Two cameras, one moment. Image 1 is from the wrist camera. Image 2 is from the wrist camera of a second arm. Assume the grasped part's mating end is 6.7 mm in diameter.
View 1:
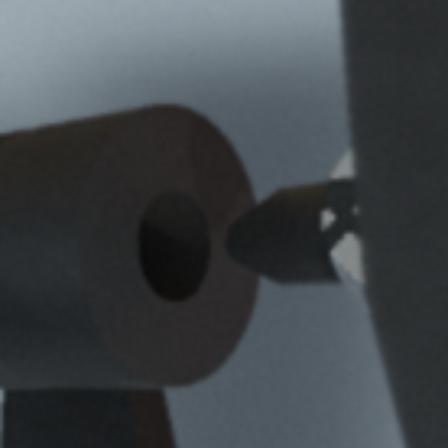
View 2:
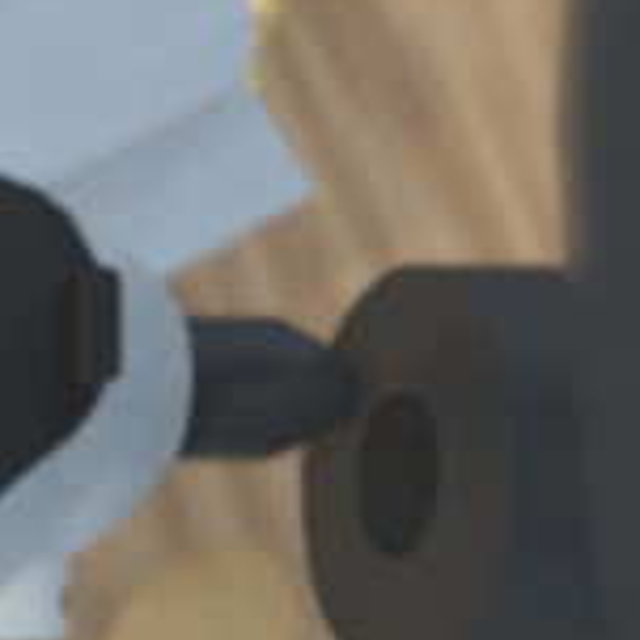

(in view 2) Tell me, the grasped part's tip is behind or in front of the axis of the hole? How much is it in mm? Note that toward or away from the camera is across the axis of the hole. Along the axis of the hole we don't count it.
0.7 mm behind
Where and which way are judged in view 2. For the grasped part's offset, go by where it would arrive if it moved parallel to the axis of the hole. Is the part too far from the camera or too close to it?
Too far from the camera, by 0.7 mm.
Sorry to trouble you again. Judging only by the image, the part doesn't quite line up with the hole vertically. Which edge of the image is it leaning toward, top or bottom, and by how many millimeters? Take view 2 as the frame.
Top, 3.8 mm
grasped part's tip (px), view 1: (239, 242)
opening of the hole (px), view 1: (174, 246)
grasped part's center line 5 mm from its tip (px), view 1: (309, 235)
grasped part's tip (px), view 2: (347, 389)
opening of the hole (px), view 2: (396, 475)
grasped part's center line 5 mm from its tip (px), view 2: (239, 388)
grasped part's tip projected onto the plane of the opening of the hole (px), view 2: (393, 390)
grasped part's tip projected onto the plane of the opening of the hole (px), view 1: (211, 244)
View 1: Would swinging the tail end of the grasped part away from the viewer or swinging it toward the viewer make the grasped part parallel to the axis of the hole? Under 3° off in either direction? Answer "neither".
neither
